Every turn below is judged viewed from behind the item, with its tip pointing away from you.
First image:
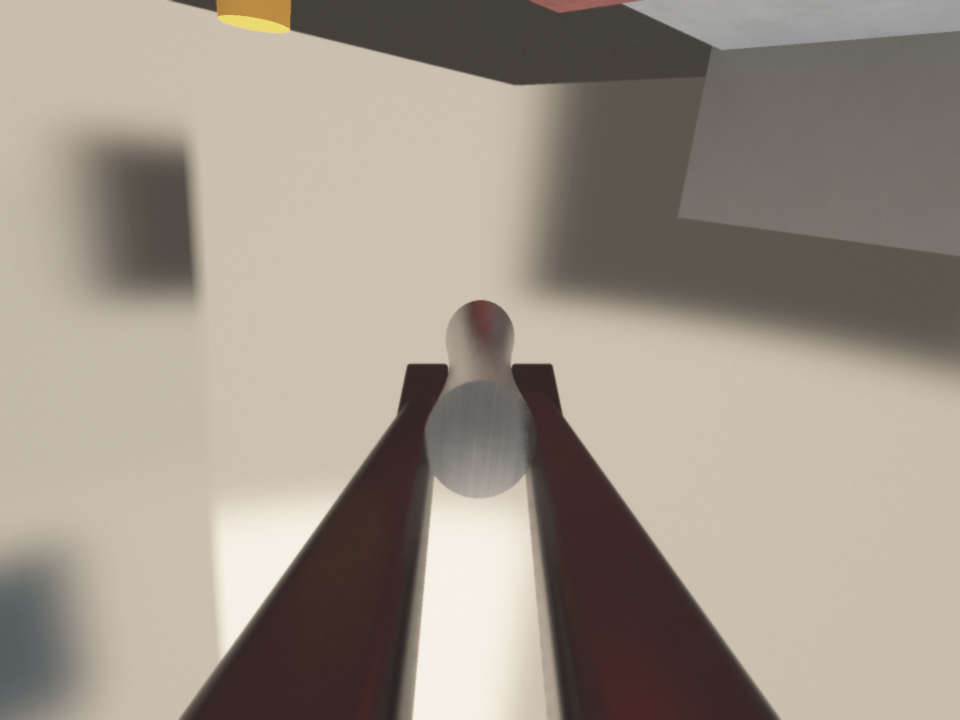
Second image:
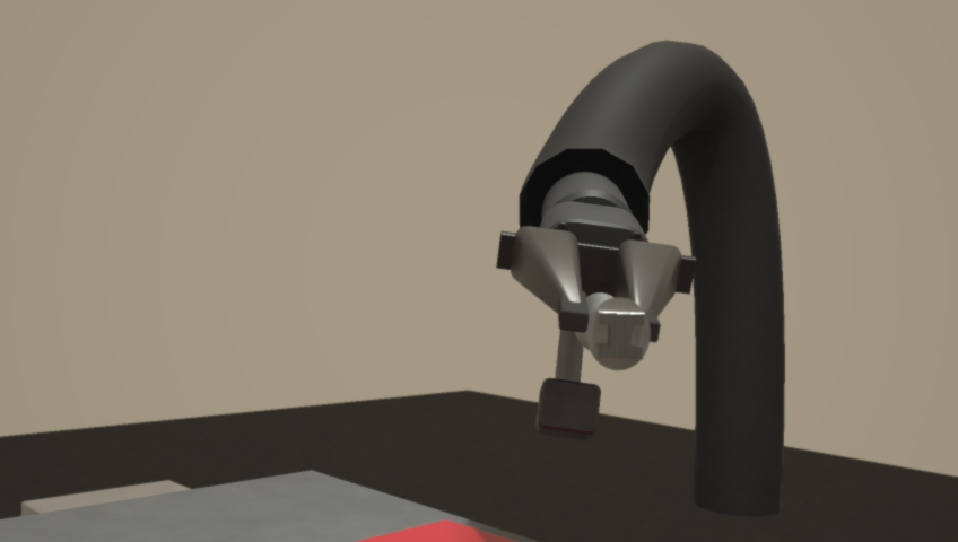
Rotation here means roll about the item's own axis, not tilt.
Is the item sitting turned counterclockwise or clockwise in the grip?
clockwise
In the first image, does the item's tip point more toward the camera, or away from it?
away
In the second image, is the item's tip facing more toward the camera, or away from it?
toward
